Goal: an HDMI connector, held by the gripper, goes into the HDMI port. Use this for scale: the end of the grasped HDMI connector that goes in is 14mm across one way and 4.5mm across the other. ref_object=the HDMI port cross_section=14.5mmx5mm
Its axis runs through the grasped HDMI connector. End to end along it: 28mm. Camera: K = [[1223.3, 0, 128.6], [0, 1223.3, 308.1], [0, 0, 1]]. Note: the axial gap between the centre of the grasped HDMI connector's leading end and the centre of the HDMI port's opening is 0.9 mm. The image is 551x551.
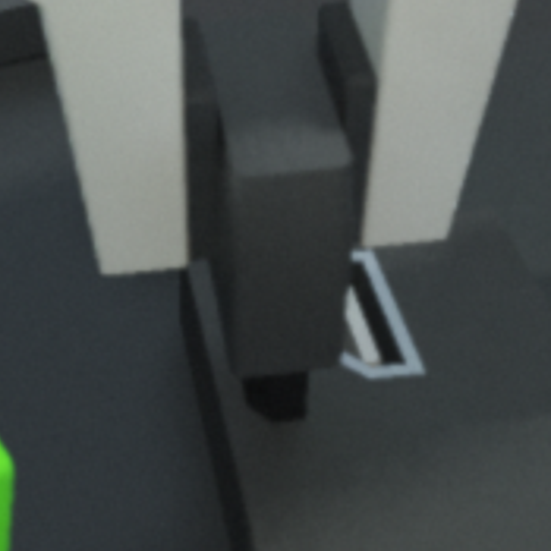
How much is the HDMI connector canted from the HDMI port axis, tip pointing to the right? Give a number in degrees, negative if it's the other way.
1
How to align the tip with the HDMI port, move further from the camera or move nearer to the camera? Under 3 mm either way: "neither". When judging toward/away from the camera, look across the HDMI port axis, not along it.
further
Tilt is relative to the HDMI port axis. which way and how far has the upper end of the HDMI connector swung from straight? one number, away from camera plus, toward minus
-7°
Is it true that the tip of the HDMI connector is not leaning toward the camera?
Yes
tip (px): (263, 358)
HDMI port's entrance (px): (356, 312)
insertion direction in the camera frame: [0.02, 0.76, 0.65]
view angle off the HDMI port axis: 50 degrees
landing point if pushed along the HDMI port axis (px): (262, 366)
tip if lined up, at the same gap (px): (357, 304)
